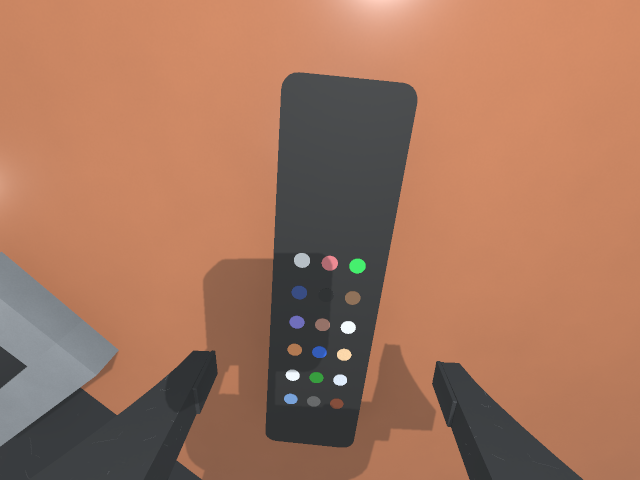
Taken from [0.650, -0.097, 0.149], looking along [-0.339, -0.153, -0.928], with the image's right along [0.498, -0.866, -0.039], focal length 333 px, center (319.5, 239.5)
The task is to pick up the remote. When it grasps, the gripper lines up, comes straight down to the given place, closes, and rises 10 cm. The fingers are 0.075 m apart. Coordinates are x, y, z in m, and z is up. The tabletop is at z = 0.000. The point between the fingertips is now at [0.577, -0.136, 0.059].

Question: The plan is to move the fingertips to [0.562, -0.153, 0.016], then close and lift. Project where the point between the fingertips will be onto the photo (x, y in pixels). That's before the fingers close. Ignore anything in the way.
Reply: [340, 337]

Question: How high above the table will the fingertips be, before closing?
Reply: 0.016 m

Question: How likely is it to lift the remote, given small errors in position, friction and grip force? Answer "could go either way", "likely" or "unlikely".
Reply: likely

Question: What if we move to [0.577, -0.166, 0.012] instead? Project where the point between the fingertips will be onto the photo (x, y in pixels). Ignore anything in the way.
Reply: [379, 323]

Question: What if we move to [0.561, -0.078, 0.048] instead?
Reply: [166, 308]

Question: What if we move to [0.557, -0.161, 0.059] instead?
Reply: [354, 428]

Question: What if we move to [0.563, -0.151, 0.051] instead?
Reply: [339, 392]
